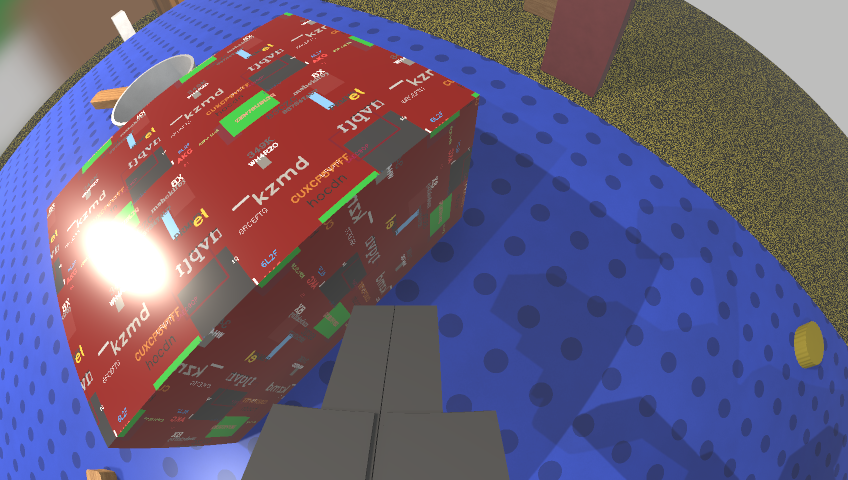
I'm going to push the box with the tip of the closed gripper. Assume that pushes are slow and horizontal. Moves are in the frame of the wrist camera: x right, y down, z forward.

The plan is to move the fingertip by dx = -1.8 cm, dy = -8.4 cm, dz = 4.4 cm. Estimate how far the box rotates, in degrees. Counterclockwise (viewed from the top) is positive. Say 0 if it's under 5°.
25

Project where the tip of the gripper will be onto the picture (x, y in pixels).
(365, 121)

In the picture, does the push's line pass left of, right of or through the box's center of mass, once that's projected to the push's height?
Right of it

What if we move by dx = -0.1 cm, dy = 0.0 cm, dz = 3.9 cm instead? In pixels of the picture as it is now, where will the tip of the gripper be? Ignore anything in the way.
(401, 307)

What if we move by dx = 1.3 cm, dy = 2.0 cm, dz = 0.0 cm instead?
(435, 386)
